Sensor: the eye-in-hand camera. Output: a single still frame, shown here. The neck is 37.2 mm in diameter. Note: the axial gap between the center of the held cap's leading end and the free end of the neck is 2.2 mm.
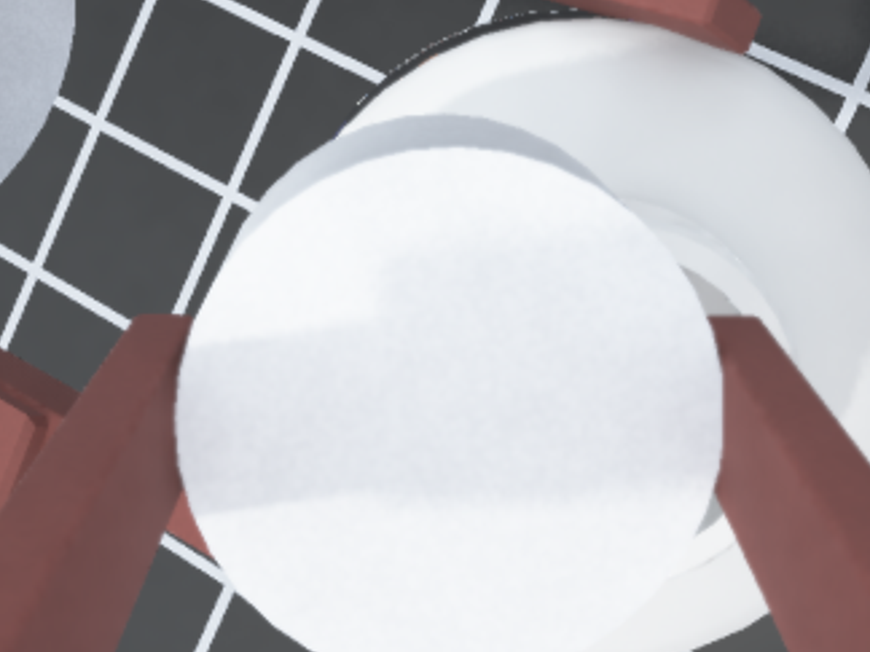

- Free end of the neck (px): [614, 406]
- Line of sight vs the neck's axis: 18°
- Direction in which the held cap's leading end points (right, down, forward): [-0.04, -0.09, 1.00]
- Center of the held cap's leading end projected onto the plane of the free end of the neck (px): [438, 331]
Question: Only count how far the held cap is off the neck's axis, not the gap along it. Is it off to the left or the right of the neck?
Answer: left
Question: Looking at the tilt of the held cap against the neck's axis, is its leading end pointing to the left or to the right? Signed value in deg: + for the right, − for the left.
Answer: -2
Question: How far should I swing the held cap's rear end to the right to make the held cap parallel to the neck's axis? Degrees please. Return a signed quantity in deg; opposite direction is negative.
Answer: -2
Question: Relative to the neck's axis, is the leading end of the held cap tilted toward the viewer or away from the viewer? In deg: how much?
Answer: Toward, 1°
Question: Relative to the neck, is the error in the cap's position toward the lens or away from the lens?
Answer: Toward the lens
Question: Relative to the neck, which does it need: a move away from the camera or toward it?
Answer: away
